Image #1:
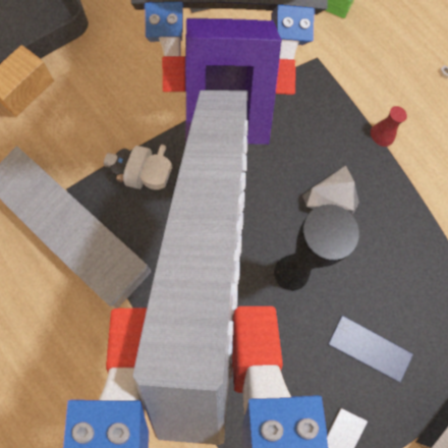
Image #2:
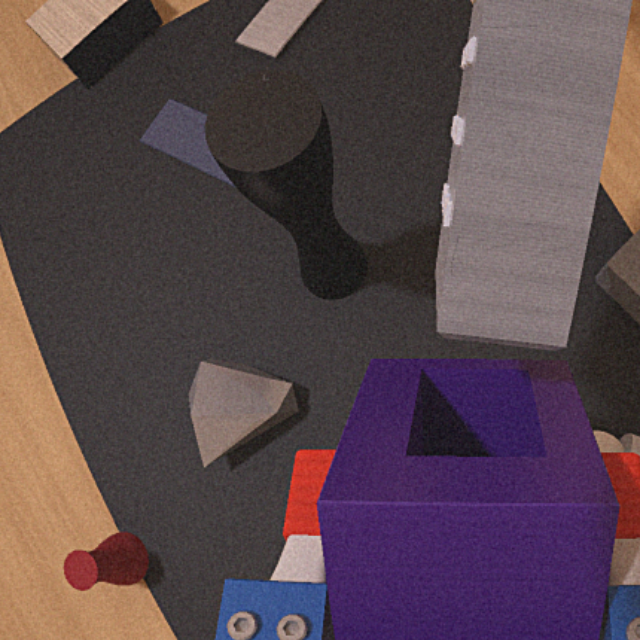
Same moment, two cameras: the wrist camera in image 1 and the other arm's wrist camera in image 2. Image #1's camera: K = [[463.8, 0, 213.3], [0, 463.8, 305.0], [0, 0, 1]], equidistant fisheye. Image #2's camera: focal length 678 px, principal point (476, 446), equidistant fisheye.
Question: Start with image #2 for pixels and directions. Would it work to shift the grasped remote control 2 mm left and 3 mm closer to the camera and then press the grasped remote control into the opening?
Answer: No. Swing the grasped remote control's back end 7 deg left, pivoting on its leading end. Twist it 3 deg clockwise, as seen from its back end. Then make that move, and push it straight in.
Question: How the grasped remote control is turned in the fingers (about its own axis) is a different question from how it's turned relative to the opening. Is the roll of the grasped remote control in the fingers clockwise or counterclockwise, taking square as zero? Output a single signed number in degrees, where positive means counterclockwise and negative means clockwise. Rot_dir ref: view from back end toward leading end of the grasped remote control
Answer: 3
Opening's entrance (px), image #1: (227, 100)
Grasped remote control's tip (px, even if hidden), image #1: (224, 124)
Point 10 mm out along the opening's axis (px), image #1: (229, 111)
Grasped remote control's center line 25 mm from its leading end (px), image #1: (219, 156)
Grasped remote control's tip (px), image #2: (491, 310)
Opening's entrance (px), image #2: (475, 406)
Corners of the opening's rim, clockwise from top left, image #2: (421, 368), (528, 369), (547, 457), (405, 455)
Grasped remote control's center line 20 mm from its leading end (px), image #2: (510, 193)
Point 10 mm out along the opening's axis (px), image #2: (476, 351)
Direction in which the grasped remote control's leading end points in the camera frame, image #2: [-0.14, 0.86, 0.48]
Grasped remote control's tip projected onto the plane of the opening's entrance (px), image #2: (489, 399)
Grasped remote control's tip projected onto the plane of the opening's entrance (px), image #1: (222, 106)
